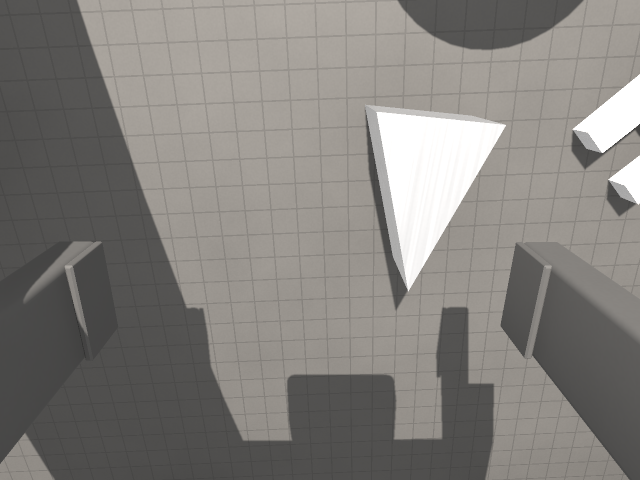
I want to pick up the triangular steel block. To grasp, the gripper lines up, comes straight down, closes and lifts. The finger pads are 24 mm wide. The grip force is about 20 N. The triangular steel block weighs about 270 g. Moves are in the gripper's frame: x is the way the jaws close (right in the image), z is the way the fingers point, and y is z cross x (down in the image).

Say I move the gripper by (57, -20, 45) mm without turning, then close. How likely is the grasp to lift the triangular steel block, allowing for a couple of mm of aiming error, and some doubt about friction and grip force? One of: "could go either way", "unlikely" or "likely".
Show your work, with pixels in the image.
Open fingertips: (335, 168) and (629, 169)
Their height above the table: 20 mm
Way in: clear.
The fingers overlap it by 9 mm from their tips.
Width at the pads: 37 mm
Once gripped, the pads press on it head-on.
Weight: about 270 g
Center of mass: (418, 171), 3 mm horizontally from the middle of where it's gripped
The pads can hold that.
Answer: likely
